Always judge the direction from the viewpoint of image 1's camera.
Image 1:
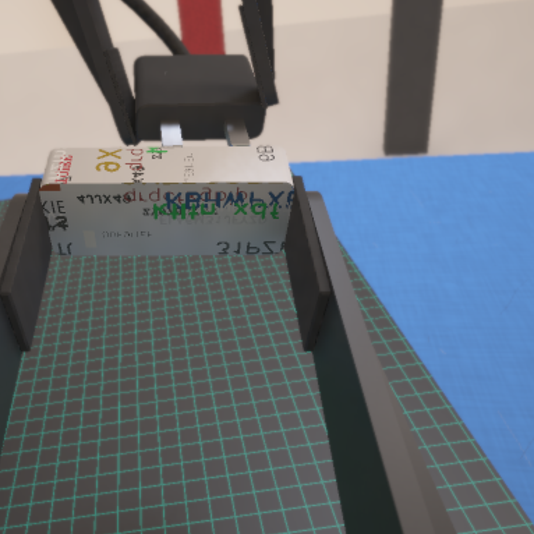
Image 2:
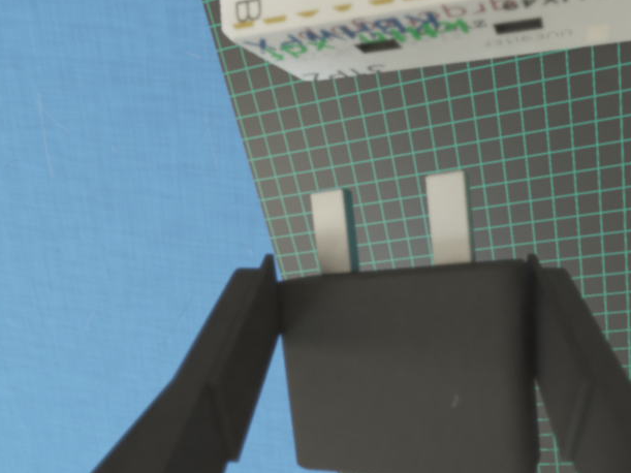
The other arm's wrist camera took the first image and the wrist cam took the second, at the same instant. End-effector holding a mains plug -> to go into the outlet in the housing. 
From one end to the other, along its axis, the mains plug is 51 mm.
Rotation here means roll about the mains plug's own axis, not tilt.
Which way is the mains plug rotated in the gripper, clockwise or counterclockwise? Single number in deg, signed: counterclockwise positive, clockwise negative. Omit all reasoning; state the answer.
-21.1

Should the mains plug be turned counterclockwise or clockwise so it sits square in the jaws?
Counterclockwise

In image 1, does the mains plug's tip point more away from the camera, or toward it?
Toward
